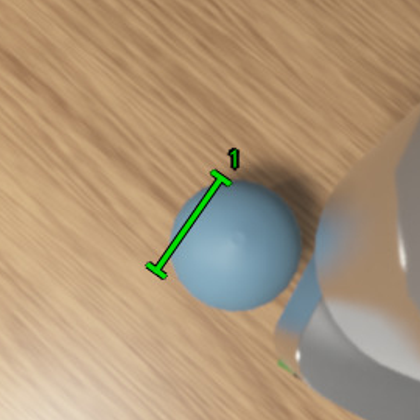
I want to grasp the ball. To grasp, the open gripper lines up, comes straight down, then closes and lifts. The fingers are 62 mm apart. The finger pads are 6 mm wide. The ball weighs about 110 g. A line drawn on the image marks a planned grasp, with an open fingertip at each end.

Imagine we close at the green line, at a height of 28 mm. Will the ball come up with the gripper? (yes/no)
no
